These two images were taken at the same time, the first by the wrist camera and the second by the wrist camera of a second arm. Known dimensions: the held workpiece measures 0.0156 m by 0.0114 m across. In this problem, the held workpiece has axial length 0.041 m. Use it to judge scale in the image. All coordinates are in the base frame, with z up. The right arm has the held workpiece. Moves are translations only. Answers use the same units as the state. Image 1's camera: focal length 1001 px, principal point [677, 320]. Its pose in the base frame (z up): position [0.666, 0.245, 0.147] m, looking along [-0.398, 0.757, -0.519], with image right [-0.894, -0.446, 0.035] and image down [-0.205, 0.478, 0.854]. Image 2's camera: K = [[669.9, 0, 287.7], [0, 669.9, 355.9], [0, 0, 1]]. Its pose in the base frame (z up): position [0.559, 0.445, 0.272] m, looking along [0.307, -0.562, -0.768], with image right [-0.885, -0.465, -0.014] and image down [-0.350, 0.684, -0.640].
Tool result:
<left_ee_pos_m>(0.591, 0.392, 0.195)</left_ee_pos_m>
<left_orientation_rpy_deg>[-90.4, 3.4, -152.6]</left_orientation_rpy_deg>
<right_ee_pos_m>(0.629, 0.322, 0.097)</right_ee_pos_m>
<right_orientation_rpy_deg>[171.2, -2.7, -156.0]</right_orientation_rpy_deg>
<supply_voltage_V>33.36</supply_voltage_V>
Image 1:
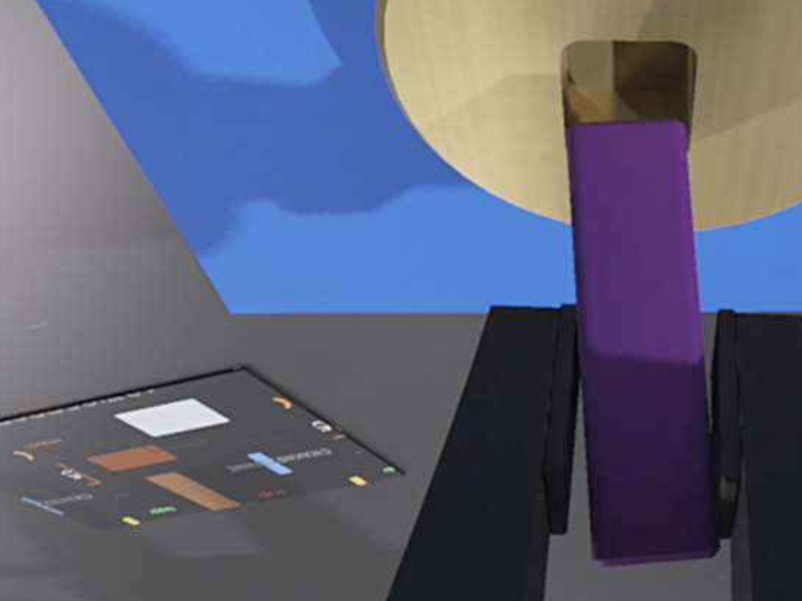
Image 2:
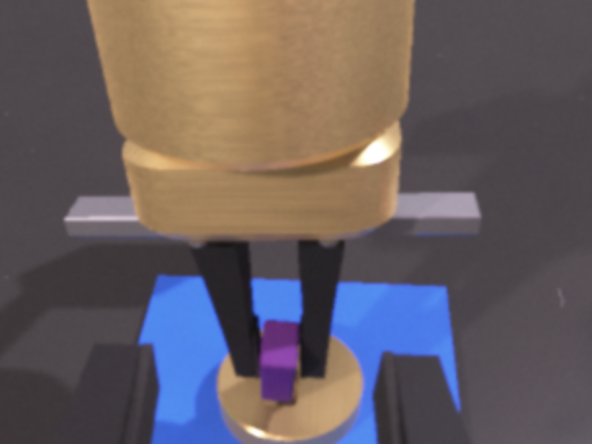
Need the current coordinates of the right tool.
(0.629, 0.322, 0.097)
